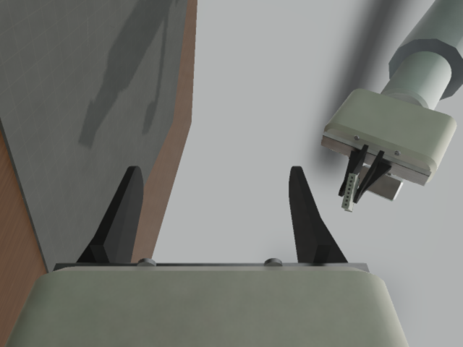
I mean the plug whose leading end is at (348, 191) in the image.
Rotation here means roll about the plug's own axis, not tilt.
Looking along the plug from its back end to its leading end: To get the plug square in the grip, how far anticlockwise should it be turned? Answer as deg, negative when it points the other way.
13
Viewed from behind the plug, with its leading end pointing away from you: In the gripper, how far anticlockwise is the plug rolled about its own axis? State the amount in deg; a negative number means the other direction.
-13
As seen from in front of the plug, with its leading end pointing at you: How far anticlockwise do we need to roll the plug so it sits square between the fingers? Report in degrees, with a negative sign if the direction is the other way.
-13
